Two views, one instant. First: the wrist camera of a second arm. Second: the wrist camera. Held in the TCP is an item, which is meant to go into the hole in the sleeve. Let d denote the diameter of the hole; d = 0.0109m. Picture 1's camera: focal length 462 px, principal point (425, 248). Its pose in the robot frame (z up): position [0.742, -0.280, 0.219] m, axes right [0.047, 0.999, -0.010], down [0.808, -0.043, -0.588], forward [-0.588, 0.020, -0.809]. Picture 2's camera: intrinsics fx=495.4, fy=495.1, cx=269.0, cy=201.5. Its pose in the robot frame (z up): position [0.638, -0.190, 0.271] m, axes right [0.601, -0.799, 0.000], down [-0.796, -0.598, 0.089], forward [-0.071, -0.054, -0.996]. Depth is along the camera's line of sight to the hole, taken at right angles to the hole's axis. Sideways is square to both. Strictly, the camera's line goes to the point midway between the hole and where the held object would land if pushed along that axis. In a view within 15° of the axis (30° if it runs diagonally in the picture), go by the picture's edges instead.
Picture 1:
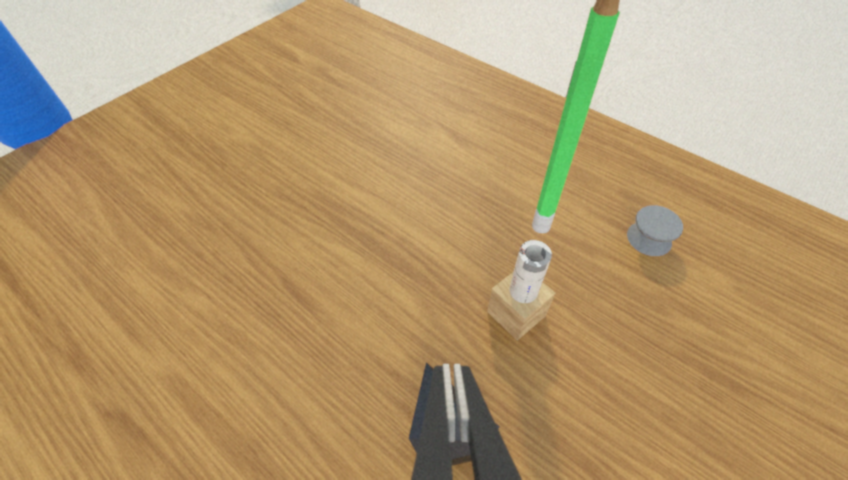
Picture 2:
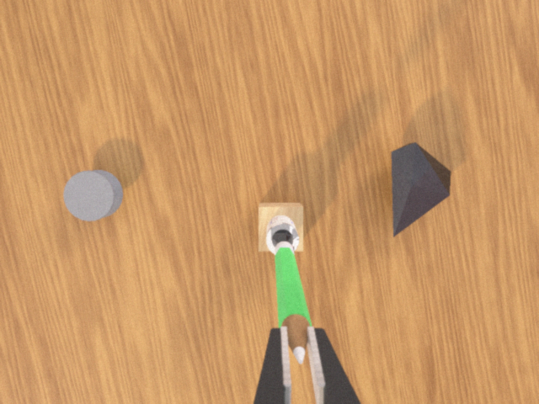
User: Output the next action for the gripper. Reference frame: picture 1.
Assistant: Shift the item 1.3 mm right. Then guide it straight in.
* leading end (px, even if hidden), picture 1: (540, 227)
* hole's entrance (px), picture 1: (535, 253)
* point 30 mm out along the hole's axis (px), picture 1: (547, 214)
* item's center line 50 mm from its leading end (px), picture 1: (564, 146)
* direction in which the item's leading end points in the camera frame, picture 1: [0.01, 0.59, 0.81]
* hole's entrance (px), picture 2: (282, 240)
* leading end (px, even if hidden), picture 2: (283, 250)
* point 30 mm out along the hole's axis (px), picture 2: (284, 251)
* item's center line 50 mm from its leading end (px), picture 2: (287, 277)
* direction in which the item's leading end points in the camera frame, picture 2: [0.00, -0.10, 1.00]
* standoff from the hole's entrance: 19.5 mm
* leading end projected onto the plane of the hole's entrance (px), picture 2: (282, 242)
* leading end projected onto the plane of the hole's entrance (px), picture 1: (533, 251)
